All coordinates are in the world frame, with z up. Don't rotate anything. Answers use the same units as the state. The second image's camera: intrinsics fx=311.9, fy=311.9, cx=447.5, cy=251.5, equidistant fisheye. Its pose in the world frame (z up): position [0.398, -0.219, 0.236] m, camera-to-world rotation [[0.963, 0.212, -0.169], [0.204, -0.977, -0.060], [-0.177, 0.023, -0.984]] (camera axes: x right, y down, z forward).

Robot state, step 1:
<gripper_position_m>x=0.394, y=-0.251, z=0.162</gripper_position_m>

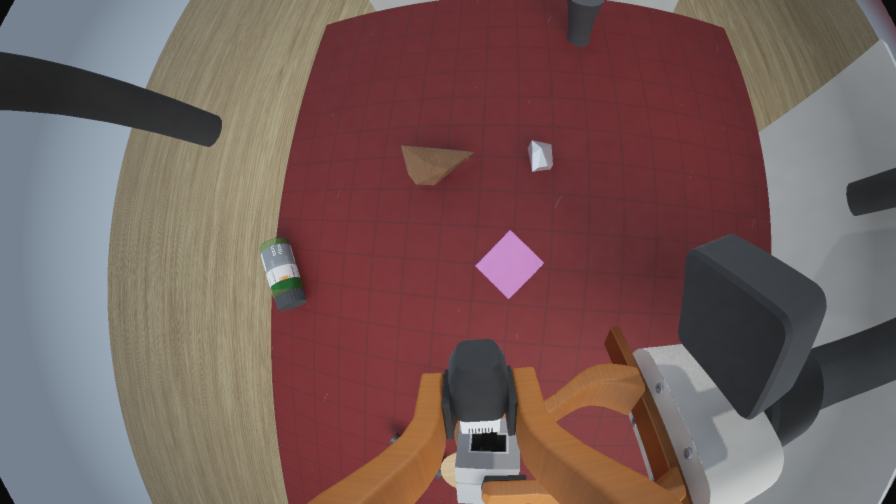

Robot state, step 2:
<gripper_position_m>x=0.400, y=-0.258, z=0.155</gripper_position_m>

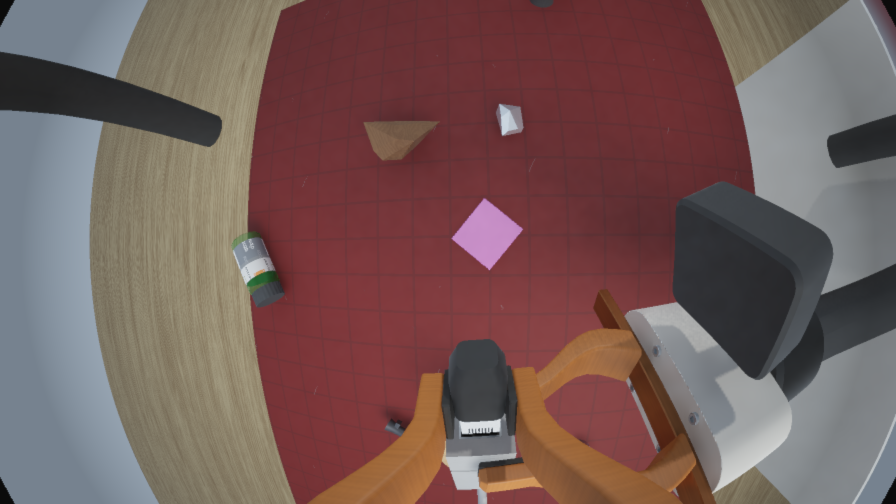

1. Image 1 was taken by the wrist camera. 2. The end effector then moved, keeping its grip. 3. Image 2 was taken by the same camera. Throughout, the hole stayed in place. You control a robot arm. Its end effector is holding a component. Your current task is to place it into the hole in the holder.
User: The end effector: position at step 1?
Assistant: x=0.394, y=-0.251, z=0.162
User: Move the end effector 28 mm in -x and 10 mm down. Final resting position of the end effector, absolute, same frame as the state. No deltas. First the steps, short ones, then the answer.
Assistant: Now at x=0.400, y=-0.258, z=0.155
Move by x=-0.028, y=0.000, z=-0.010
x: 0.400 - 0.028 = 0.372
y: -0.258 + 0.000 = -0.258
z: 0.155 - 0.010 = 0.145
=> x=0.372, y=-0.258, z=0.145
